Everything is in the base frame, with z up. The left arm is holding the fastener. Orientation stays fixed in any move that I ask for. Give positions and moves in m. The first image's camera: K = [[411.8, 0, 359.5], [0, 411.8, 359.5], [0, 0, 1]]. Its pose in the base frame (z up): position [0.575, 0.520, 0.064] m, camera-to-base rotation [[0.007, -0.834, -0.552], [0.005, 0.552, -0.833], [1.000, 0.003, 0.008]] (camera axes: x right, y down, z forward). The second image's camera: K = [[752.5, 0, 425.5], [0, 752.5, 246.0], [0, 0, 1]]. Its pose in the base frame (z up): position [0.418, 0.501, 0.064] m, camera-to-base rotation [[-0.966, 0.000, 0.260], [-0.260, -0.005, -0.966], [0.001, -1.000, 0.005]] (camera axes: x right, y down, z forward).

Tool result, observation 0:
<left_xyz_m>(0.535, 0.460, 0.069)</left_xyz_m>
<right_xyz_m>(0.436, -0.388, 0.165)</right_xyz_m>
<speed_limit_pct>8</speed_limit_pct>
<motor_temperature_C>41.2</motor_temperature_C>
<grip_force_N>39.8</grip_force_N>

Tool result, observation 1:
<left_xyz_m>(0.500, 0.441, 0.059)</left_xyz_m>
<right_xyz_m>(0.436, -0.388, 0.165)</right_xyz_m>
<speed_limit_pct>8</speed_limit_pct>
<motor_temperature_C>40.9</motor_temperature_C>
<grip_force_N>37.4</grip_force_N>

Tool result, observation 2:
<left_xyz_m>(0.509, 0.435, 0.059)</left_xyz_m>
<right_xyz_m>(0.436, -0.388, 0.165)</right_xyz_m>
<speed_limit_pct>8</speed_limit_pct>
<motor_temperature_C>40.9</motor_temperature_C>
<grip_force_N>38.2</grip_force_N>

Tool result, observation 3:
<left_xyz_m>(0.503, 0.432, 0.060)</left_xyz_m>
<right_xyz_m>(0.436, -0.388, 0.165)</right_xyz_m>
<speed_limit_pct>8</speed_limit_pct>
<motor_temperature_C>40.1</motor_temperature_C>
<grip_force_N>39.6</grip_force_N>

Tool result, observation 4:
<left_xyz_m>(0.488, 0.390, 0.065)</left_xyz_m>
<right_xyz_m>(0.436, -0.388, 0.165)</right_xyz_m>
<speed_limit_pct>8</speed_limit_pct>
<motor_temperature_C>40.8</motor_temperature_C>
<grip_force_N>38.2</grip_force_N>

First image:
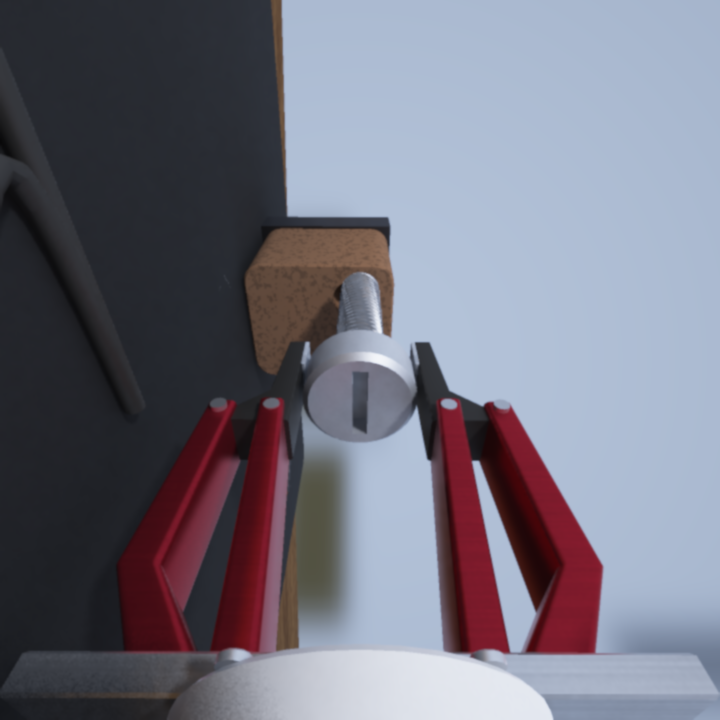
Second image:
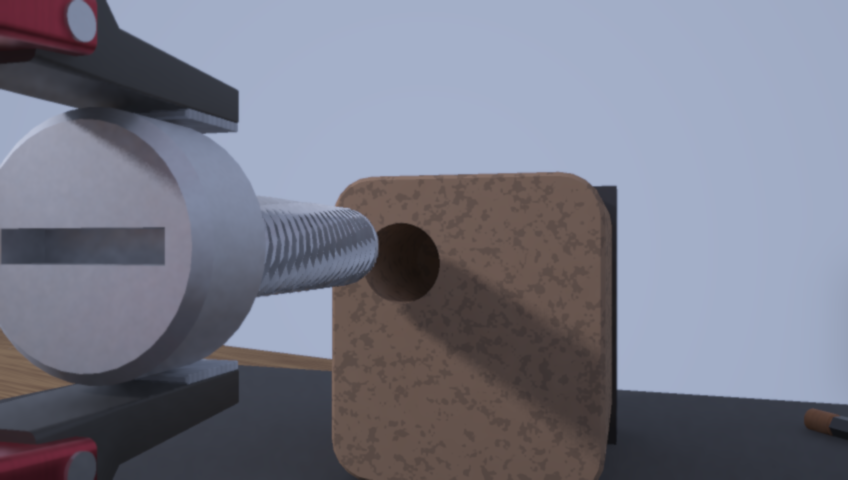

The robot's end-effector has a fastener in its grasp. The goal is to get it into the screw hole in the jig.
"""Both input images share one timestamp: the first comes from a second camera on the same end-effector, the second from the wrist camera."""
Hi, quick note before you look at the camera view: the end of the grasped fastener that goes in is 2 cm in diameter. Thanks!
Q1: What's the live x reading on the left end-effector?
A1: 0.488 m
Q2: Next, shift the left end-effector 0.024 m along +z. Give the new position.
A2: (0.488, 0.390, 0.089)
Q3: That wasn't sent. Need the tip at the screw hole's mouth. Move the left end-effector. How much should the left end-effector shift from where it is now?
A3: (-0.011, -0.013, -0.004)
